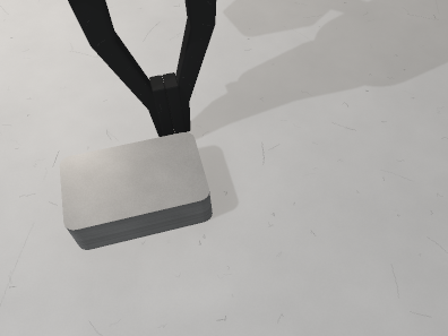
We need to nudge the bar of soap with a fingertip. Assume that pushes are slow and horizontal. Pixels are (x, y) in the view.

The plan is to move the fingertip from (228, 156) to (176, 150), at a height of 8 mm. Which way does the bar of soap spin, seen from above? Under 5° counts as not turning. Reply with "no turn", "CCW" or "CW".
CCW
